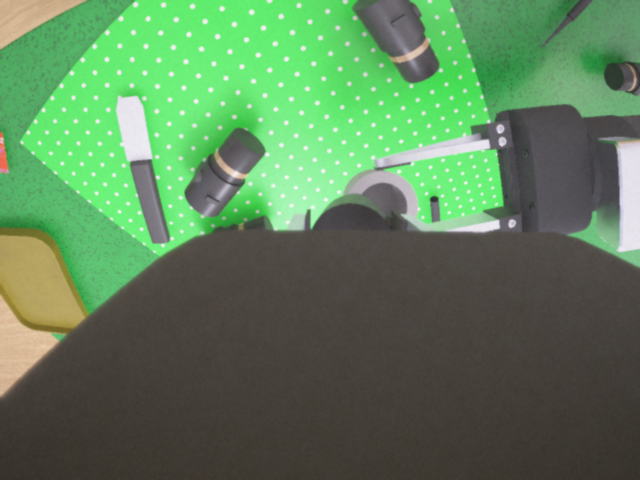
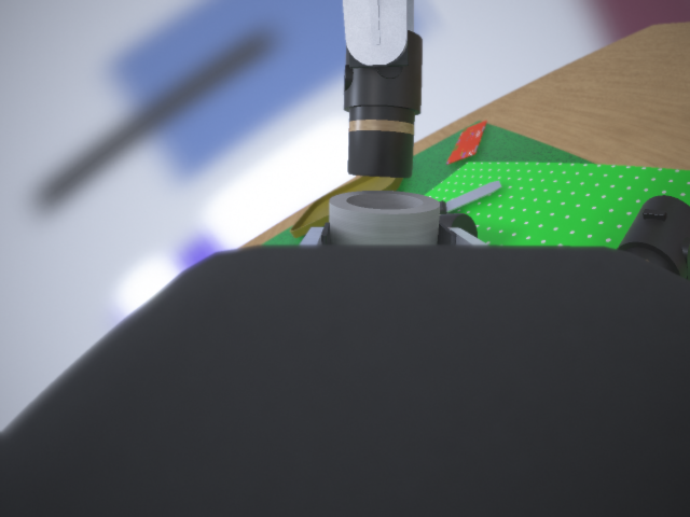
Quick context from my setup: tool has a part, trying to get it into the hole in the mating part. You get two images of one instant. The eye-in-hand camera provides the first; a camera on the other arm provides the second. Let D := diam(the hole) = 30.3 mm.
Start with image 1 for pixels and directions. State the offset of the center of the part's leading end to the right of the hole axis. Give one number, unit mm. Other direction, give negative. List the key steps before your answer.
Tip at [354, 218], hole at [382, 208]
Gap along the axis ≈ 7.1 mm
Pushed straight in, it lands at [353, 216]
Its miss has a component of 29.1 px to the left
Scale that way ≈ 1.69 px/mm
Offset = 29.1 / 1.69 = 17.2 mm
So: -17.2

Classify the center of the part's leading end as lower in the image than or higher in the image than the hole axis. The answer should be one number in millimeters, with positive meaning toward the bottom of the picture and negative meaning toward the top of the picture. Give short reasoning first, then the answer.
Tip at [354, 218], hole at [382, 208]
Gap along the axis ≈ 7.1 mm
Pushed straight in, it lands at [353, 216]
Its miss has a component of 7.8 px toward the bottom of the picture
Scale that way ≈ 1.68 px/mm
Offset = 7.8 / 1.68 = 4.6 mm
So: 4.6

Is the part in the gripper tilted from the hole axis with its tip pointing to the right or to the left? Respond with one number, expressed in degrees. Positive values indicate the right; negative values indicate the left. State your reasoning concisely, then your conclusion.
Tip at [354, 218]
30 mm back along its center line: [353, 229]
If it were straight, that would be at [360, 229]
The difference has a component of 7.6 px to the left
At about 2.07 px/mm, that's 7.6 / 2.07 = 3.7 mm
Its back end leans asin(3.7 / 30) = 7° that way, so its tip points to the right
So: 7
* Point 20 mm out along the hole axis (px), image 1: [389, 214]
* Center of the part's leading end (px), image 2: [379, 176]
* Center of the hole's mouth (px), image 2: [384, 200]
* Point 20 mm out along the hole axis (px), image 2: [385, 149]
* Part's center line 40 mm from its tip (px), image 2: [383, 86]
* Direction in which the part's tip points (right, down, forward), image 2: [-0.04, 0.97, 0.23]
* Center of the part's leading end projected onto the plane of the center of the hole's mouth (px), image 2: [379, 192]

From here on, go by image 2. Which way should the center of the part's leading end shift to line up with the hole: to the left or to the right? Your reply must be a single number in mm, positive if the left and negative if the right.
-2.4

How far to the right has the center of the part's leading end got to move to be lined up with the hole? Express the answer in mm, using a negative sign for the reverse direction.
2.4
